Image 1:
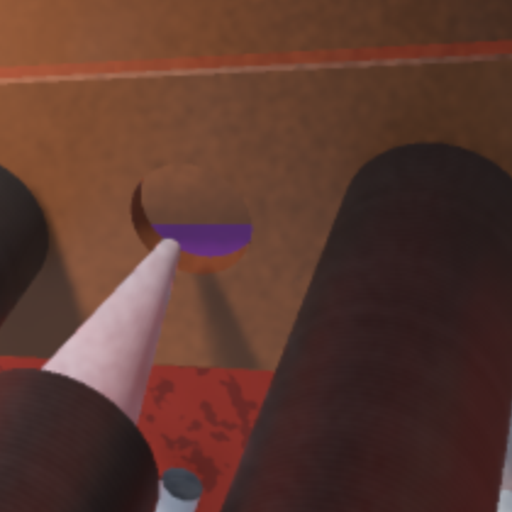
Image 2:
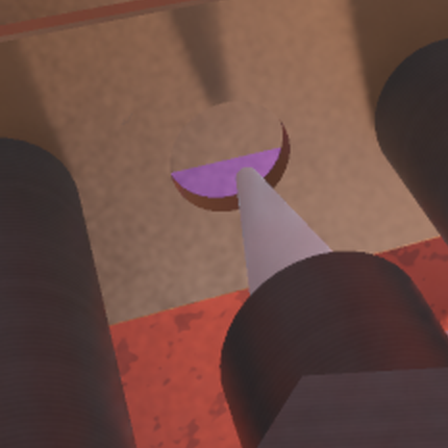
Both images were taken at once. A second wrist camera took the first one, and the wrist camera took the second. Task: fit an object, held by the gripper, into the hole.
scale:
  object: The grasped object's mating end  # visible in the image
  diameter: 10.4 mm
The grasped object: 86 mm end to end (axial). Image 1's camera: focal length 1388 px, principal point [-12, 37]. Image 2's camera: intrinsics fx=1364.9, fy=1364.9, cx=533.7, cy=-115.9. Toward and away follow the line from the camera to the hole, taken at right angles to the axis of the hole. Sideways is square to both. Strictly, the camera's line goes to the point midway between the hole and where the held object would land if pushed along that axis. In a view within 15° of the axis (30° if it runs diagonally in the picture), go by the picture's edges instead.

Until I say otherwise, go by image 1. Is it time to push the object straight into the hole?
Yes. It's lined up and straight, so guide it straight in.

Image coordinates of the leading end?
[170, 248]

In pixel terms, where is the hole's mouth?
[190, 219]

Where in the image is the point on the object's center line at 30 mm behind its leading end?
[56, 456]

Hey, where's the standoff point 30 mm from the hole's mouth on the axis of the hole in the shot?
[82, 409]

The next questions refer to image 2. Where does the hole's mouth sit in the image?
[231, 157]

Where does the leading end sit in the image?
[246, 176]

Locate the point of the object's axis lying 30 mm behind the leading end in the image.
[325, 344]

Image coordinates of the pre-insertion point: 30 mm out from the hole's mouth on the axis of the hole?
[305, 316]

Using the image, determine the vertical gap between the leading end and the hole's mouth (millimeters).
5.1 mm

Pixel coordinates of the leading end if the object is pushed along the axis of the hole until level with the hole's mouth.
[235, 154]

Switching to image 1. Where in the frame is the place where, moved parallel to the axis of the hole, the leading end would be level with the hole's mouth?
[185, 221]
